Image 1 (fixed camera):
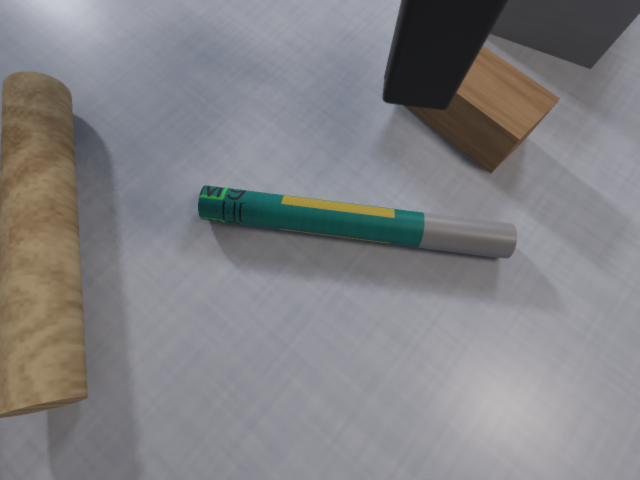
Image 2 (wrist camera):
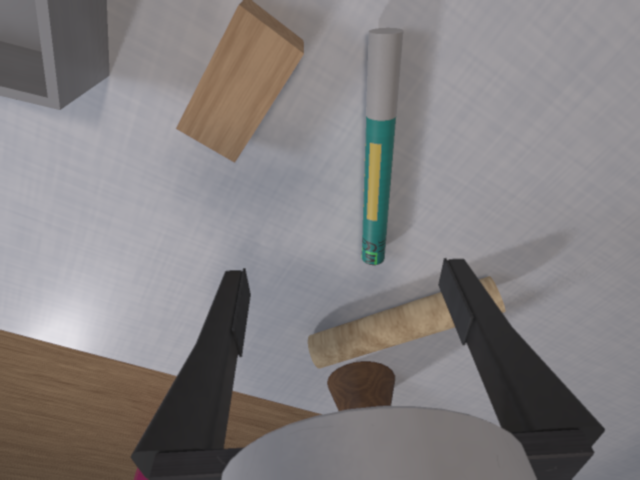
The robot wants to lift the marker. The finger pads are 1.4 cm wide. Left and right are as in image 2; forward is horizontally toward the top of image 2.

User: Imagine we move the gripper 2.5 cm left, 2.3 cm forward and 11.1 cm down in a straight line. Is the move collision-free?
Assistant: No.
